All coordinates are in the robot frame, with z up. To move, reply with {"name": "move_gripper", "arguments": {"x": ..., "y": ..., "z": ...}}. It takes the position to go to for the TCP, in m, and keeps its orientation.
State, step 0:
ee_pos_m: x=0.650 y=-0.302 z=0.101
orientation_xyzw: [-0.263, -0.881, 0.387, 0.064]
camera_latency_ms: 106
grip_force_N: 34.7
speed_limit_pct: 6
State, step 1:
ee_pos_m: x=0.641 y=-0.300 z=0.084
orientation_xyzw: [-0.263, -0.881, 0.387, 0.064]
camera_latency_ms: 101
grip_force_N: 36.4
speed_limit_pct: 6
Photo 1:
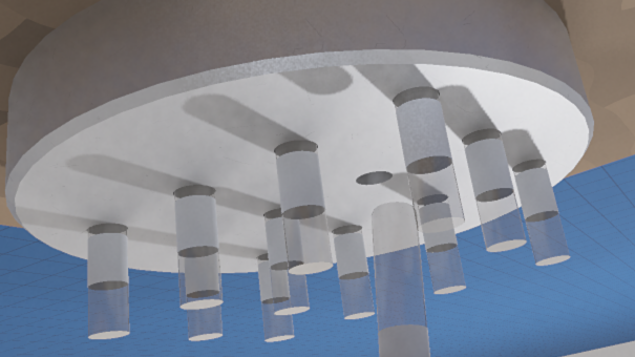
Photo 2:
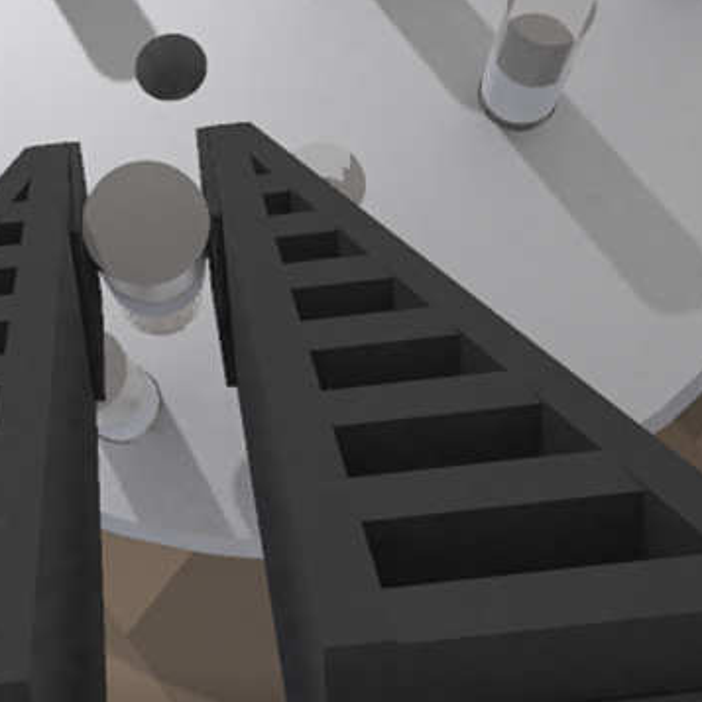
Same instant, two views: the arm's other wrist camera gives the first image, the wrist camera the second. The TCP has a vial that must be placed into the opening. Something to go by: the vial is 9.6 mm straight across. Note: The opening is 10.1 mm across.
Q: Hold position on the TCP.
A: {"name": "move_gripper", "arguments": {"x": 0.641, "y": -0.300, "z": 0.084}}
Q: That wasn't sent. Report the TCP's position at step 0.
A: x=0.650 y=-0.302 z=0.101
